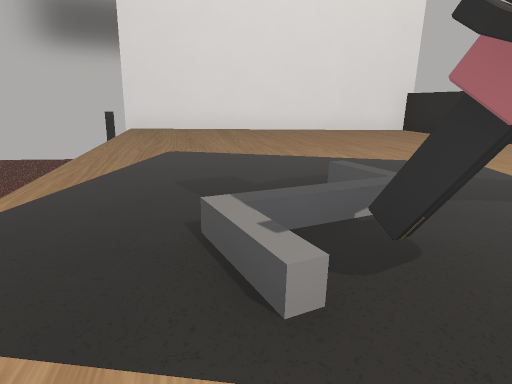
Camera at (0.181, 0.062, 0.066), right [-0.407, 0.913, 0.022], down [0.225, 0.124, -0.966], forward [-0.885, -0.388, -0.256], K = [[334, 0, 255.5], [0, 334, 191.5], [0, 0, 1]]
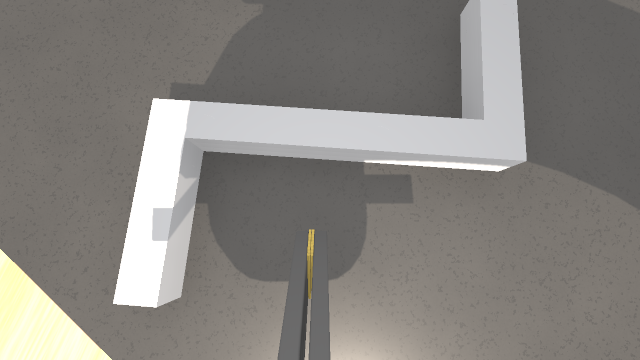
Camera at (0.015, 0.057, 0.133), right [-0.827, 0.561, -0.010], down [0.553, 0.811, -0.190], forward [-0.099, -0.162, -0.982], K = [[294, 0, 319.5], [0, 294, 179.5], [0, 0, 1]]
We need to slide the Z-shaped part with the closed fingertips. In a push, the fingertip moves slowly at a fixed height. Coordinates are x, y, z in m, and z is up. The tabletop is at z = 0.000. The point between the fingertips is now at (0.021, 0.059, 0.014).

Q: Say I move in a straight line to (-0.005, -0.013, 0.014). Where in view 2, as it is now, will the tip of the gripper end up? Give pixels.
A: (270, 77)

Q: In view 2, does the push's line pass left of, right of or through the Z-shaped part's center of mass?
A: Left of it

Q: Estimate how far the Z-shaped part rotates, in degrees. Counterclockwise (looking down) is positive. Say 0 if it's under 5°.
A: -21
